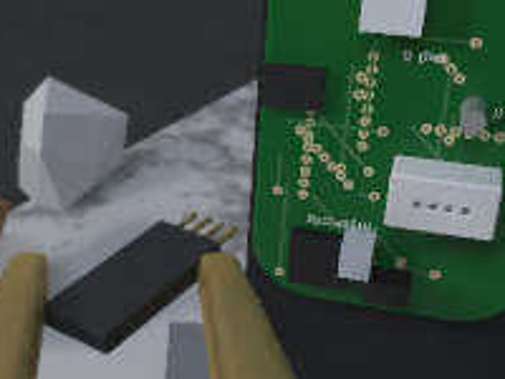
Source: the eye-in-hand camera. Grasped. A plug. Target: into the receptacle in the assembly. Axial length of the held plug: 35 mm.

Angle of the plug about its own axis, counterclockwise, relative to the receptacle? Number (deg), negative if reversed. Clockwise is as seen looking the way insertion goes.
0
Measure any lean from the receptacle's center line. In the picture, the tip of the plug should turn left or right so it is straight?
left
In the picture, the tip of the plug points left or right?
right
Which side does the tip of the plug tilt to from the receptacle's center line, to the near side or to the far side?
Near side
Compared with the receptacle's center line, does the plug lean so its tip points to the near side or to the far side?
Near side
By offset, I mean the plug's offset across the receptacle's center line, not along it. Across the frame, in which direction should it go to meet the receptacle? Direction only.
right
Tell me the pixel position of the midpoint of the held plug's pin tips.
[215, 221]
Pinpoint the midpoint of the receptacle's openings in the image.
[441, 208]
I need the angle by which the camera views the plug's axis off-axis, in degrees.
44 degrees
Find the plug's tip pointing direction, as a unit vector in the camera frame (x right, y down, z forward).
[0.61, -0.42, 0.67]
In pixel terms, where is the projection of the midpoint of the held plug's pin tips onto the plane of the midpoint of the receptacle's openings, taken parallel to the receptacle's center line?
[241, 170]
